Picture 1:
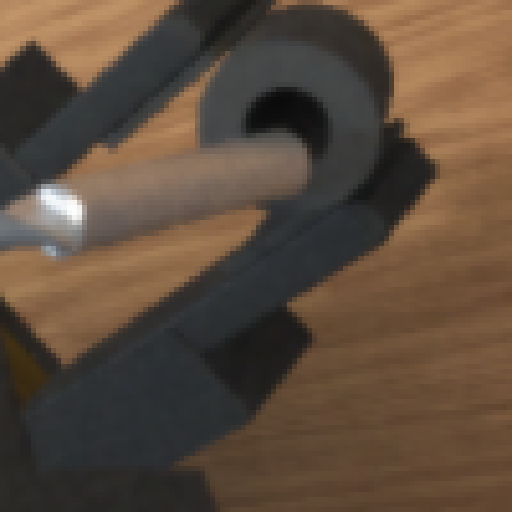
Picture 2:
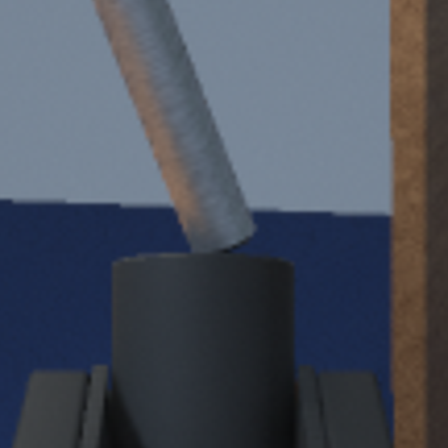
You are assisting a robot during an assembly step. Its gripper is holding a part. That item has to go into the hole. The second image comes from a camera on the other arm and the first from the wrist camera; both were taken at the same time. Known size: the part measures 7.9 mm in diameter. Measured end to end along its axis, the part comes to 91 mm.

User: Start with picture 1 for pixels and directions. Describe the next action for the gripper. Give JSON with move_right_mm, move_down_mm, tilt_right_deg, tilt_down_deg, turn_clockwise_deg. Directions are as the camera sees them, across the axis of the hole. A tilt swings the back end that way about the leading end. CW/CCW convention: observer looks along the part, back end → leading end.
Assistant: {"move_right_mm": -0.2, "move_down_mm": -3.7, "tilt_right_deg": 30, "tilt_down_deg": 0, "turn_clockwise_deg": 0}
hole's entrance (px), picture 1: [286, 128]
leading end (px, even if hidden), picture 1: [285, 162]
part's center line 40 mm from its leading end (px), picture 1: [54, 221]
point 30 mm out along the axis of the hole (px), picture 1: [257, 190]
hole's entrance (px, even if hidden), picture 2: [203, 263]
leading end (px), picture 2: [226, 246]
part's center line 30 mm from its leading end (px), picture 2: [131, 5]
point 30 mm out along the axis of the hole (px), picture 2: [203, 18]
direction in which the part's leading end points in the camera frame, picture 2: [0.36, 0.91, 0.21]
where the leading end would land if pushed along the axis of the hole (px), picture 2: [226, 260]
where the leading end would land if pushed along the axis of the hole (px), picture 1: [287, 158]
